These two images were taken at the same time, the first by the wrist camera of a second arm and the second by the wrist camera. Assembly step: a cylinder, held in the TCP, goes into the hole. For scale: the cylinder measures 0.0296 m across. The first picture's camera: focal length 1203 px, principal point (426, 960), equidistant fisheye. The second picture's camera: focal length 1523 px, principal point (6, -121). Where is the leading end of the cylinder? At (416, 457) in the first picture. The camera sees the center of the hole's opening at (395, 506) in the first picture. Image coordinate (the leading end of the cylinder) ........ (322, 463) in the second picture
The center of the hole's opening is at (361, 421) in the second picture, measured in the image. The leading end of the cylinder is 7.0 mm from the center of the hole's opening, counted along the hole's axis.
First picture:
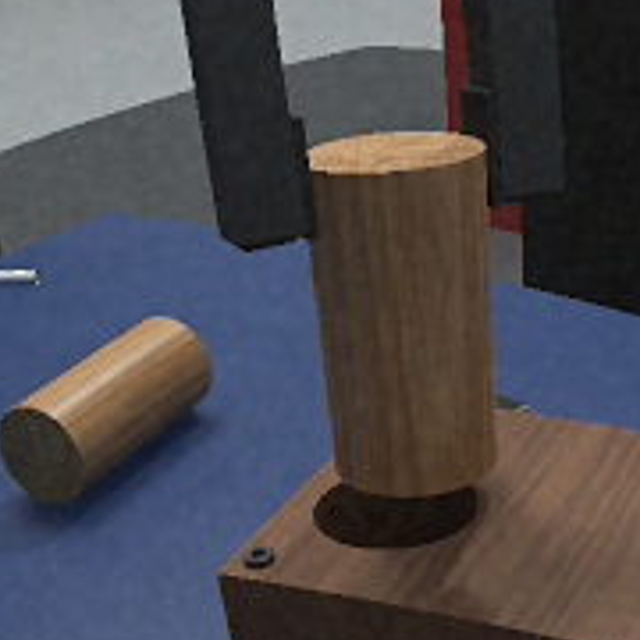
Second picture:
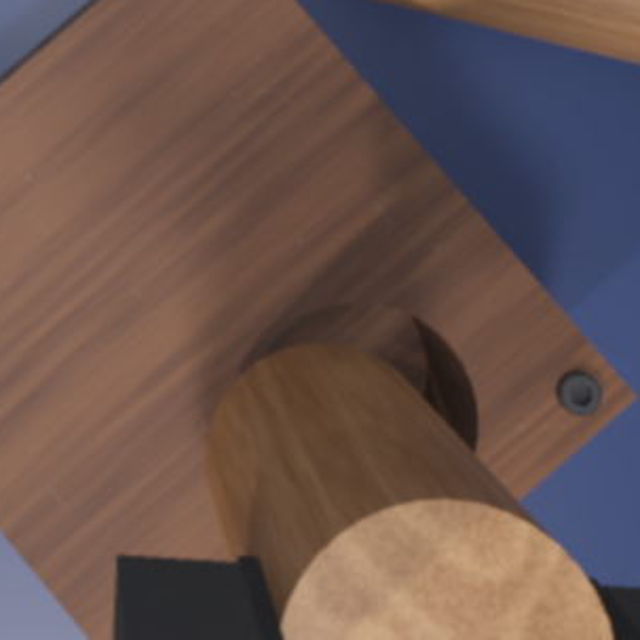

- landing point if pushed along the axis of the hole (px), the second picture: (312, 446)
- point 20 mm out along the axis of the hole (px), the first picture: (386, 409)
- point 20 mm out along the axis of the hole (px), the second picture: (396, 470)
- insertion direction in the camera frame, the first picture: [0.06, 0.62, 0.78]
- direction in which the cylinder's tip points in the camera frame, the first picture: [0.06, 0.62, 0.78]
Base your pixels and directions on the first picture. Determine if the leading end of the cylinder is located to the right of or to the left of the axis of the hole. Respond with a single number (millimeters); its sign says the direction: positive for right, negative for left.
+4.5
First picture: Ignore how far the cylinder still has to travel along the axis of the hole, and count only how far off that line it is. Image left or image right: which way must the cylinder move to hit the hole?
Image left
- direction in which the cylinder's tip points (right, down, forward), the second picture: [0.02, 0.07, 1.00]
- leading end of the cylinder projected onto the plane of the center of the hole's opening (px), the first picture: (418, 490)
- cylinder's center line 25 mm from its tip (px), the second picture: (364, 535)
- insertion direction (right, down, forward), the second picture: [0.02, 0.07, 1.00]
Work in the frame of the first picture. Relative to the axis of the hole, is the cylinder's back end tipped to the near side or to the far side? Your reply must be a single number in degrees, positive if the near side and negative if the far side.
0.0
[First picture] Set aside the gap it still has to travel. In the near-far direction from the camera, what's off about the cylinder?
It's too far from the camera.
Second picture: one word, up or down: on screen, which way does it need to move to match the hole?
up
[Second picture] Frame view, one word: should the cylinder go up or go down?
up
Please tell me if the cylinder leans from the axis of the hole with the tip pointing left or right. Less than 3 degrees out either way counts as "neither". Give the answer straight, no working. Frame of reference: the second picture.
neither
